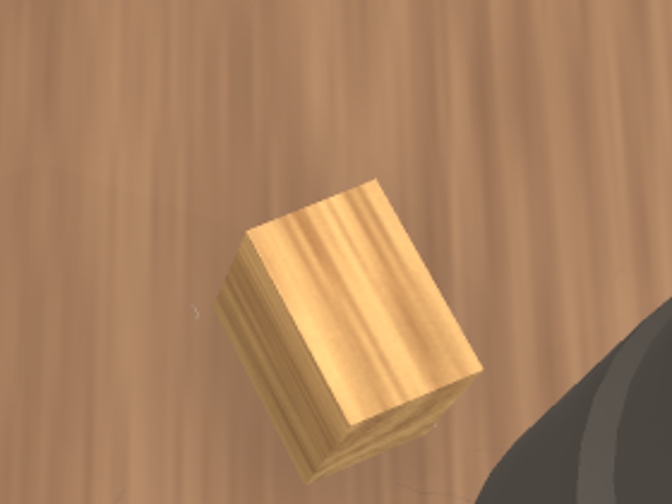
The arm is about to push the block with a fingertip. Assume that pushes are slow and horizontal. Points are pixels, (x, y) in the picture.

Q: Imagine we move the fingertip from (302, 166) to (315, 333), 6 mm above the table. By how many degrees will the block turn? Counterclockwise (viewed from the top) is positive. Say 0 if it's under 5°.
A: 0
